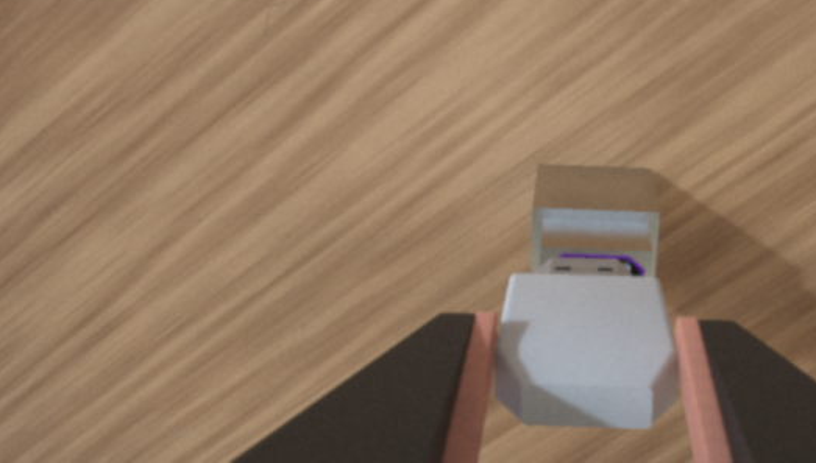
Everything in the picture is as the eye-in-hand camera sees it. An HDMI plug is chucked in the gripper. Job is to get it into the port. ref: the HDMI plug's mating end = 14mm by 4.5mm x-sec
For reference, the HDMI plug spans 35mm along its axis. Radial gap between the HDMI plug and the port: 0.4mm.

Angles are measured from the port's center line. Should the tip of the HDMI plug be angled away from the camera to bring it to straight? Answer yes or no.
no
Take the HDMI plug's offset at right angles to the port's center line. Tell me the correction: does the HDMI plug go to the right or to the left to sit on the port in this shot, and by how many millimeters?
To the right, 1.8 millimeters
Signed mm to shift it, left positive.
-1.8 mm
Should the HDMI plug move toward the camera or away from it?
away
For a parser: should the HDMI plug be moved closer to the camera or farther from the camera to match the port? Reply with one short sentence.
It should be moved farther from the camera.
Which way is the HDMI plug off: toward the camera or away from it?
Toward the camera, 4.0 mm.
